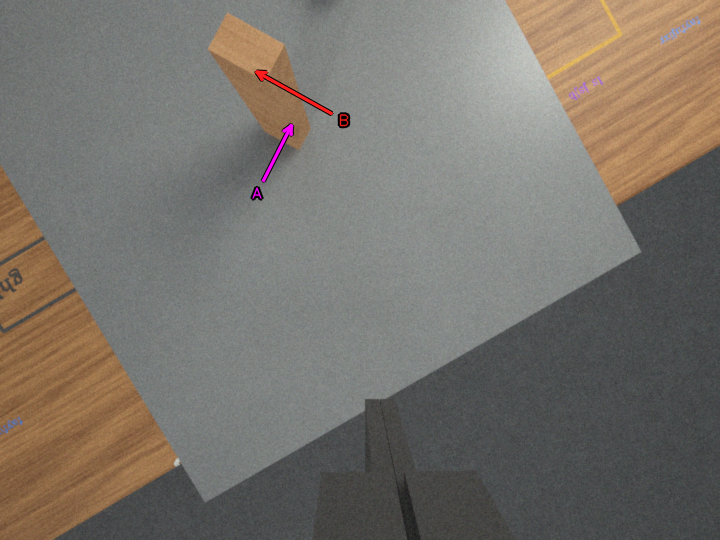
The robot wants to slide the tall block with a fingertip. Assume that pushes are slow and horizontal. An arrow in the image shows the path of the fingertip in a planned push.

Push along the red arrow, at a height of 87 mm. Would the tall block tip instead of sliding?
Yes.
